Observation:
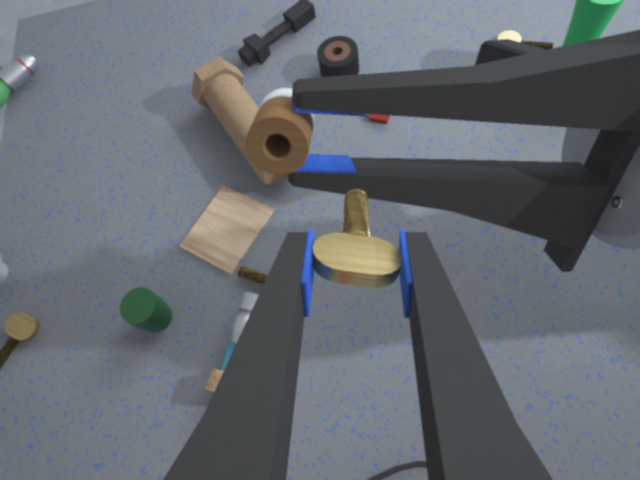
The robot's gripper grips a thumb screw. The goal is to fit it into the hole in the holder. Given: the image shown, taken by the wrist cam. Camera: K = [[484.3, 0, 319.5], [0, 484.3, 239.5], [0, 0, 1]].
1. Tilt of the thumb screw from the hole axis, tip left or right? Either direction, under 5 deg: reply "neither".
neither
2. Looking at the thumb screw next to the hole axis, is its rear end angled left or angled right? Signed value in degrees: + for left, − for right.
0
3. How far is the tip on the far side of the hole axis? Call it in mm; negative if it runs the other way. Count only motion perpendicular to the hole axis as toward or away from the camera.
12.4
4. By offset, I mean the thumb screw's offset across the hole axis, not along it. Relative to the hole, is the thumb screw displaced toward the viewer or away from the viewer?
Away from the viewer
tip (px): (356, 199)
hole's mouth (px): (277, 147)
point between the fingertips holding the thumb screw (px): (356, 245)
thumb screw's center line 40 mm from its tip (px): (356, 276)
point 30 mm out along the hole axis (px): (262, 193)
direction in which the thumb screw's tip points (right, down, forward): [0.06, -0.58, 0.82]
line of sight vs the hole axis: 26 deg
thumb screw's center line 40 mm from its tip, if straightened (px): (356, 276)
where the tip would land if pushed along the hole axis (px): (356, 192)
